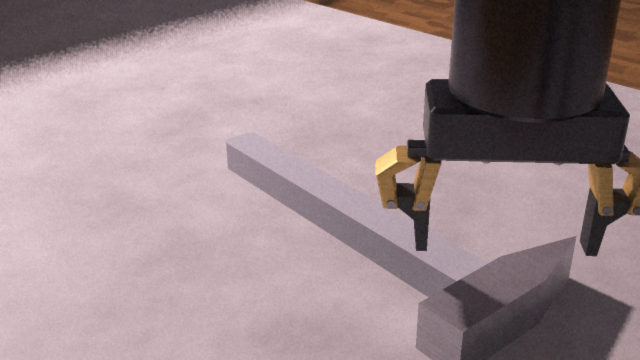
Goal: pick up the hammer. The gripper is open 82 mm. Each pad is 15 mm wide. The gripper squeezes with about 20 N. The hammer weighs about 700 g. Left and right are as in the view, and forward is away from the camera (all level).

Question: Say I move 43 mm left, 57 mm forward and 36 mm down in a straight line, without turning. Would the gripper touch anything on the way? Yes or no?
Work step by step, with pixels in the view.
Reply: Path of the gripper's tip: [503, 245] to [408, 244]
Height above the table: 44 mm to 8 mm
After 33 mm, a finger hits the hammer at [534, 247].
Answer: Yes
